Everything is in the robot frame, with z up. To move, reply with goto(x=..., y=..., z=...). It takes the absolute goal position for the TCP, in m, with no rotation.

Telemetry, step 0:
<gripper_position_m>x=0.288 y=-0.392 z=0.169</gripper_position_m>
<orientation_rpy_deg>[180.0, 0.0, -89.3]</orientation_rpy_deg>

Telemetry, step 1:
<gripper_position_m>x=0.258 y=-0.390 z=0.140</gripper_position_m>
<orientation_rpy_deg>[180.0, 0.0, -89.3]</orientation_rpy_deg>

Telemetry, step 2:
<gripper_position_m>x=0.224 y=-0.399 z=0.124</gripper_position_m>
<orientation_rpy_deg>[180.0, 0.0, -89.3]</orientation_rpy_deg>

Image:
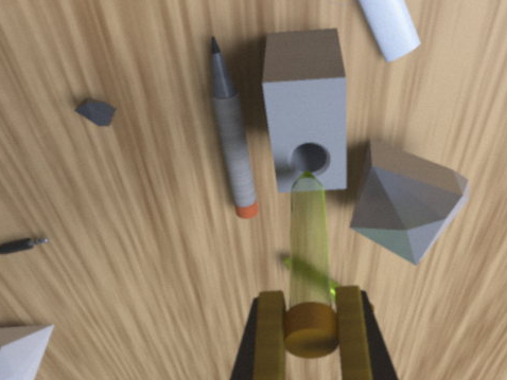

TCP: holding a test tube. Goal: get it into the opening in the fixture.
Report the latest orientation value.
[180.0, 0.0, -89.3]

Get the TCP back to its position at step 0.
goto(x=0.288, y=-0.392, z=0.169)
